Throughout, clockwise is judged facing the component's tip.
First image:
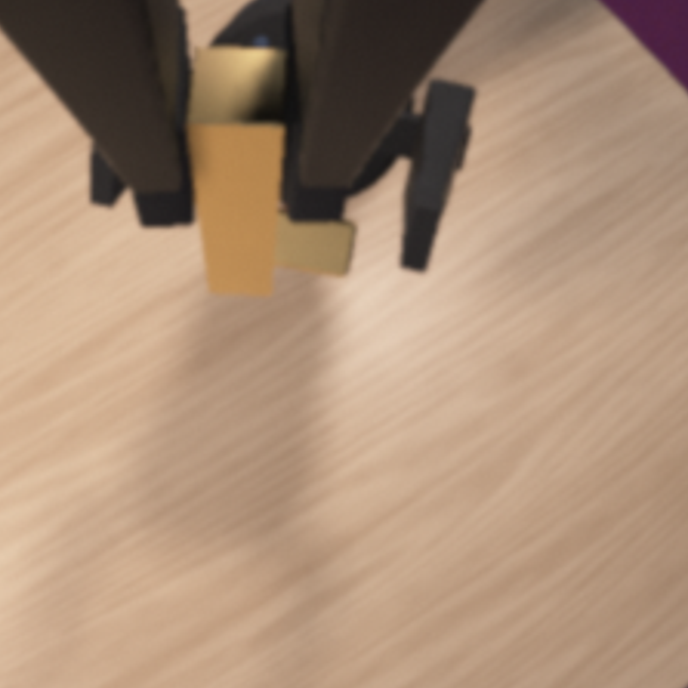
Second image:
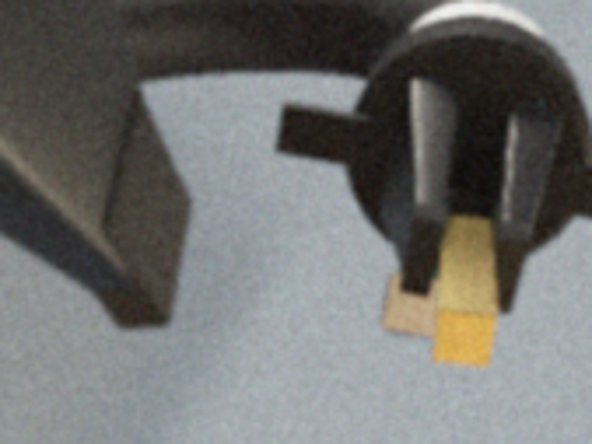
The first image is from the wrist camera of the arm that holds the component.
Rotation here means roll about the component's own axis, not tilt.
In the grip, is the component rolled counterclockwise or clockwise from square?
counterclockwise
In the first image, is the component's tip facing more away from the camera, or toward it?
away
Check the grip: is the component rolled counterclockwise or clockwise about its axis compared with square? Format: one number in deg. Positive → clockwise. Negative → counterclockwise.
-5.0
